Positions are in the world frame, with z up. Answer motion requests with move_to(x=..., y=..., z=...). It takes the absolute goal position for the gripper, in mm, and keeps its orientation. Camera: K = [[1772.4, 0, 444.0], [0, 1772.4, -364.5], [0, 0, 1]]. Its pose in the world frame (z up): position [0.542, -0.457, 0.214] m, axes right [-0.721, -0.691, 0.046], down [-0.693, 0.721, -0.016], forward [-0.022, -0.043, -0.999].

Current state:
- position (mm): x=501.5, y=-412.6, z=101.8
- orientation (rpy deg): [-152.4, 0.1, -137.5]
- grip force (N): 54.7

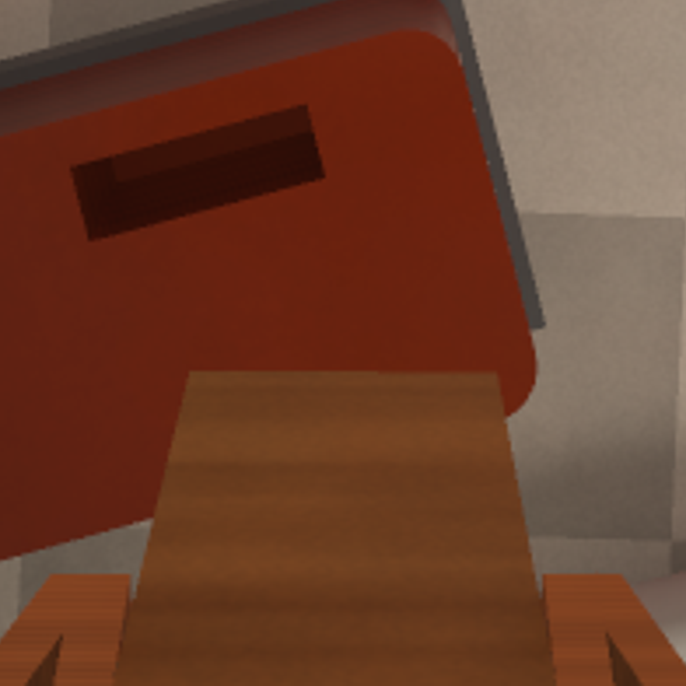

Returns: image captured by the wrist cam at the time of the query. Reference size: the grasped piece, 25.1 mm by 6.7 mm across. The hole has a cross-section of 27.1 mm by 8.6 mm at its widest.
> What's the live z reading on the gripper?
101.8 mm
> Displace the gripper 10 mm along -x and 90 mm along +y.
move_to(x=491.5, y=-322.6, z=101.8)
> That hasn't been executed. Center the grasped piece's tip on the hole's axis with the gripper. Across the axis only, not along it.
move_to(x=516.7, y=-404.3, z=101.8)
